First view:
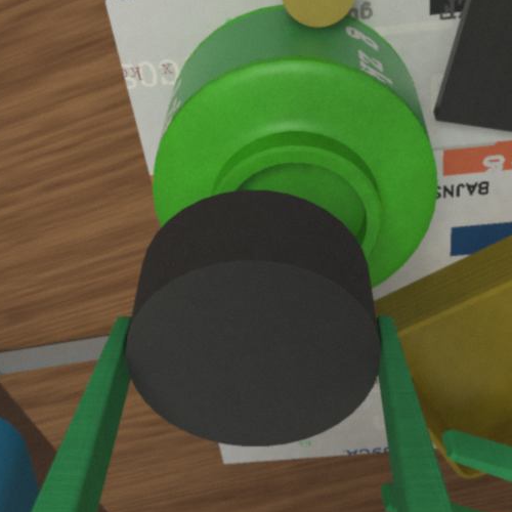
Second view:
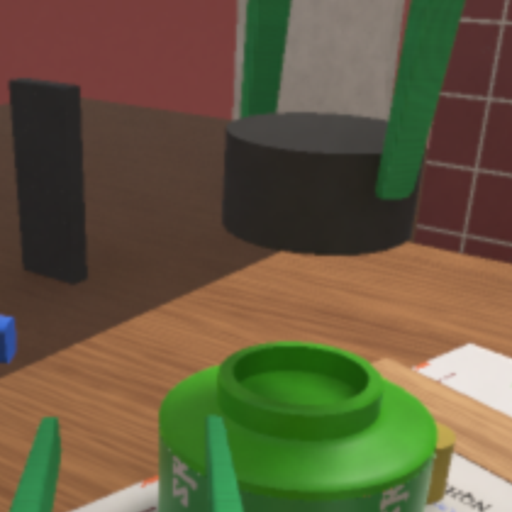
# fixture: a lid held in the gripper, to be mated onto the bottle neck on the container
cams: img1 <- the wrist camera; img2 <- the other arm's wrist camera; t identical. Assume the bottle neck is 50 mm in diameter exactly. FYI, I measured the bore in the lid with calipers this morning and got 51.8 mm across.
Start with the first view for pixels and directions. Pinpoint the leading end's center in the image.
(256,288)

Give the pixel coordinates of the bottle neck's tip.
(295,226)

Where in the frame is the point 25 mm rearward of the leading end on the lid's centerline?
(254,359)

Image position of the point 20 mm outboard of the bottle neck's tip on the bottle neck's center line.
(296,267)

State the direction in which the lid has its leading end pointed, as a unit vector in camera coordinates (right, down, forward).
[-0.02, -0.67, 0.75]

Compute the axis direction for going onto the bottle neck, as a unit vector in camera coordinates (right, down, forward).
[-0.01, -0.67, 0.75]

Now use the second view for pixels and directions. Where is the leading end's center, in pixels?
(315,225)

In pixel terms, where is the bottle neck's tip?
(300,373)

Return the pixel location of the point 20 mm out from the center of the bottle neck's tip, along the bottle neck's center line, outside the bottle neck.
(306,310)

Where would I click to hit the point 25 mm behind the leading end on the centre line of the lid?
(325,136)

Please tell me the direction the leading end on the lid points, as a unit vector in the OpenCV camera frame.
[-0.02, 0.86, 0.51]

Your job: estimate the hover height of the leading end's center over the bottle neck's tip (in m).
0.0411 m

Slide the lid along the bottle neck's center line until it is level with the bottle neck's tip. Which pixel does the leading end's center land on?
(303,355)

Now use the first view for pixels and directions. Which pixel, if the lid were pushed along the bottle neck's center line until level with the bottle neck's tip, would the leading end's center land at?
(260,197)

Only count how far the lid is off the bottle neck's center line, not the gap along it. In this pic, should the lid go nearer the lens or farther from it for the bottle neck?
Farther

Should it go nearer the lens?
No

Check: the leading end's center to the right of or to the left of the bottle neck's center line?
left

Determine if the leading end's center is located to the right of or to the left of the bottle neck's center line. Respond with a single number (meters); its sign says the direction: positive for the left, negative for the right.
0.0101

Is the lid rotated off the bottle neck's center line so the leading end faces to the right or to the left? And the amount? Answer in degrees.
left, 1 degree
